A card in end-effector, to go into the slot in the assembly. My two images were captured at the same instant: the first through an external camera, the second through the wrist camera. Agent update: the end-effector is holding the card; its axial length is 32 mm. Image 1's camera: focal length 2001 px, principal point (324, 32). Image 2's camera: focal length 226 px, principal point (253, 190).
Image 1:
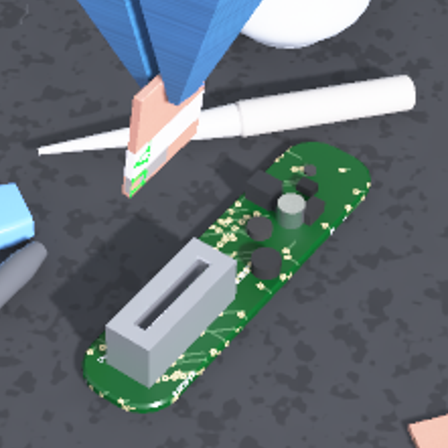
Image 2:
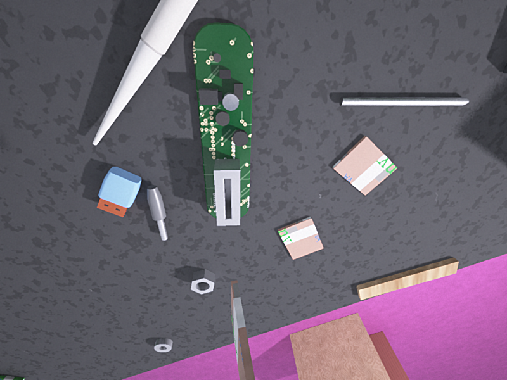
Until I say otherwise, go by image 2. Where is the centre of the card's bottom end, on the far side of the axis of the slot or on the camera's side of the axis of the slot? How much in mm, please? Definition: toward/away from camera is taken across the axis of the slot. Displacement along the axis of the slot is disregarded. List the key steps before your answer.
Image 2: leading end at (234, 301), slot at (227, 200)
Image 1: leading end at (160, 162), slot at (172, 292)
Let g be the gap along the axis, d the offset away from image 2's camera, and s the offset to the right in image 2
s ≈ 2.7 mm
In image 2 it looks 35.6 mm out along the axis: 0.56 g + 0.83 d - 0.02 s = 35.6
In image 1 it looks 28.1 mm out along the axis: 0.65 g - 0.6 d - 0.47 s = 28.1
Solving: g = 52.3 mm, d = 7.7 mm
Final answer: Far side, 7.7 mm
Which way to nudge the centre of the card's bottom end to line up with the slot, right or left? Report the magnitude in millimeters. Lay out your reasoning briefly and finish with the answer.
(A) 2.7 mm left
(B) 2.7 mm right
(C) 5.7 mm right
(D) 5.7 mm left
Leading end at (234, 301), slot at (227, 200)
Gap along the axis ≈ 52.1 mm
Pushed straight in, it lands at (233, 212)
Its miss has a component of 5.1 px right
Scale that way ≈ 1.87 px/mm
Offset = 5.1 / 1.87 = 2.7 mm
Final answer: A
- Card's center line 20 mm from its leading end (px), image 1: (168, 103)
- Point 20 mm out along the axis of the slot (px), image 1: (172, 235)
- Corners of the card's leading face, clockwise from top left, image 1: (122, 193), (189, 128), (196, 133), (129, 198)
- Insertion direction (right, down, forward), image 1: [-0.05, 0.75, 0.66]
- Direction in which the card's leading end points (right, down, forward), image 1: [-0.15, 0.67, 0.72]
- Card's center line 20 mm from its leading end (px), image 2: (244, 369)
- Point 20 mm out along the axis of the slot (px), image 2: (227, 224)
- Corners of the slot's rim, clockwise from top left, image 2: (223, 178), (230, 178), (231, 218), (225, 219)
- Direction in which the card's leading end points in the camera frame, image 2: [-0.21, -0.53, 0.82]
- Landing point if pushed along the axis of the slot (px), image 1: (160, 318)
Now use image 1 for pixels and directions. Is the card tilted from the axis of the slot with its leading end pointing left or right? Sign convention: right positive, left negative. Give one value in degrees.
-5
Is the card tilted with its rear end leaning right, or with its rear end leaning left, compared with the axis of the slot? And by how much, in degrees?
Right, 5°
